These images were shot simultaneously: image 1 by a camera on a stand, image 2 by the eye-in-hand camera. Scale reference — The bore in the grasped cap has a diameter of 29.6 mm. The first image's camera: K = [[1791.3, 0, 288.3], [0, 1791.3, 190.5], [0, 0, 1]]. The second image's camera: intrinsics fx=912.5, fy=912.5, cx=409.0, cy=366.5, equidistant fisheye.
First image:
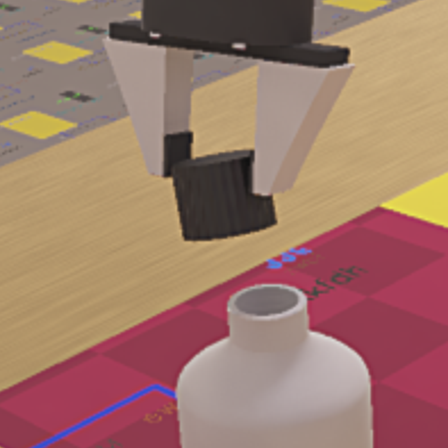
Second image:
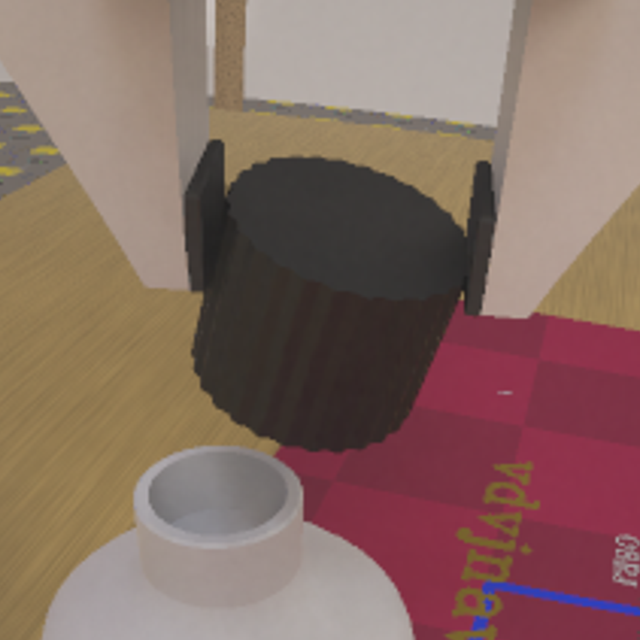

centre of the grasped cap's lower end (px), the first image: x=230, y=230
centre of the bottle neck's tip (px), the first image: x=266, y=300
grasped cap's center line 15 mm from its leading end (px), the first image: x=222, y=189
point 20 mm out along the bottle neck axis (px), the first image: x=263, y=249
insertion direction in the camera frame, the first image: [0.06, 0.92, 0.39]
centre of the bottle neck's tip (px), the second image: x=217, y=491
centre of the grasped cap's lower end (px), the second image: x=304, y=369
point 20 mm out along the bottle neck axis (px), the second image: x=213, y=384
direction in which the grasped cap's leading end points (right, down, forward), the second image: [-0.31, 0.74, 0.60]
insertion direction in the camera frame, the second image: [-0.08, 0.88, 0.48]
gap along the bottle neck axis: 24 mm
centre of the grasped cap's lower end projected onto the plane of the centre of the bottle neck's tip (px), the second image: x=301, y=501
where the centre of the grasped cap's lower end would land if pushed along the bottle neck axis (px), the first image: x=235, y=292
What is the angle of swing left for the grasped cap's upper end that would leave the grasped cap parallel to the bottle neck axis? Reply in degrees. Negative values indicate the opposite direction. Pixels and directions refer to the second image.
12.0
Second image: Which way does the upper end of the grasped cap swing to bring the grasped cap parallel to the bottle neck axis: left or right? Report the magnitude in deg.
12.0 degrees left
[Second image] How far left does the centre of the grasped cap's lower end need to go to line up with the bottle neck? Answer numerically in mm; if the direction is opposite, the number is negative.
14
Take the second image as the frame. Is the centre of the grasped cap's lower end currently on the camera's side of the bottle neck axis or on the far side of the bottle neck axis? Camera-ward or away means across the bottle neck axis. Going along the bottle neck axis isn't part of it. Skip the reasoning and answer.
camera's side
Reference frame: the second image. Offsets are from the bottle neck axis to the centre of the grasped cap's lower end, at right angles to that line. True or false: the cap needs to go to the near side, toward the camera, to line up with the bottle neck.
False
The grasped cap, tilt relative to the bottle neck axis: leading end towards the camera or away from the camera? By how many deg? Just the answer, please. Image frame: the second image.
12.0 degrees away
